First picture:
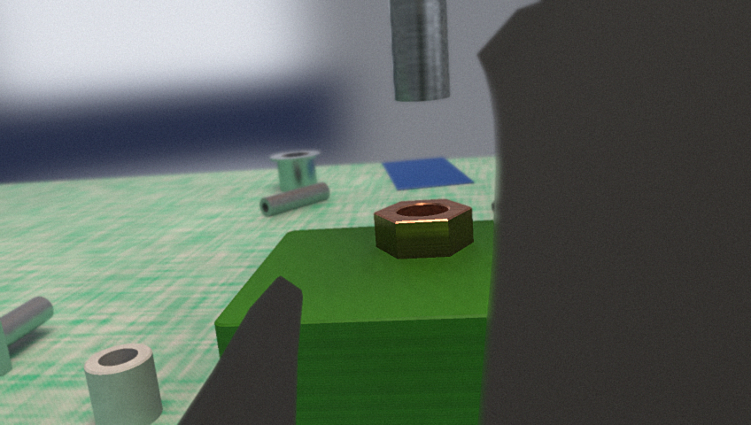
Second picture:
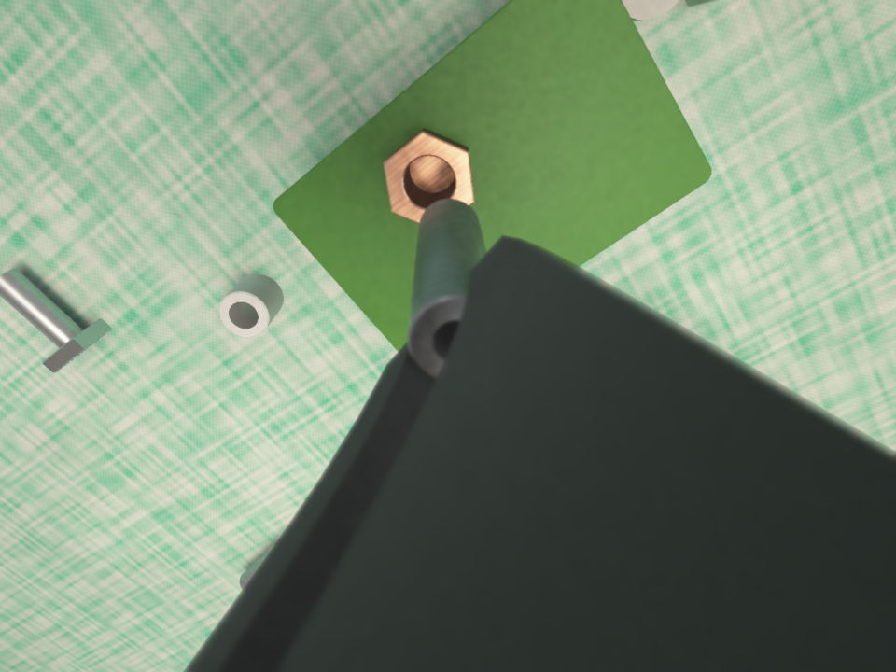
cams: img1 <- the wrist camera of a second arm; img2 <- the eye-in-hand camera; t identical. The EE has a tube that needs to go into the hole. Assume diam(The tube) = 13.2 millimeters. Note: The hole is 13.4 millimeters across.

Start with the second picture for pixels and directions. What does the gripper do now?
Swing the tube's tail end 2 degrees left, pivoting on its tip. Move the tube 5.7 mm left and 4.3 mm toward the top of the picture. Then slide it straight in.

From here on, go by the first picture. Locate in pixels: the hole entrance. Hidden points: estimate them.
(422, 209)

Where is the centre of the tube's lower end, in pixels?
(422, 98)

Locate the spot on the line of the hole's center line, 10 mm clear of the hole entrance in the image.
(419, 171)

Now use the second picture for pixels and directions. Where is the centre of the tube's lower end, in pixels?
(449, 229)

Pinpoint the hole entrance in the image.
(429, 183)

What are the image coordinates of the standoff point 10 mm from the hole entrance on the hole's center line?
(427, 191)

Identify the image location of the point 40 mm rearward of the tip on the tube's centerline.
(454, 305)

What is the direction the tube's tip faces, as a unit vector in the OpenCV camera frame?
[-0.02, -0.46, 0.89]

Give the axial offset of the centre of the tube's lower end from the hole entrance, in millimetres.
28.7 mm

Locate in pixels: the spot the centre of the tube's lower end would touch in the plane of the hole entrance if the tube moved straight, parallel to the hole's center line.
(451, 200)

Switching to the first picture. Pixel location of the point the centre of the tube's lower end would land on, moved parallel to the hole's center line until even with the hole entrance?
(429, 215)

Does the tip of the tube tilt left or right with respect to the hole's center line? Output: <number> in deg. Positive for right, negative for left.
-1
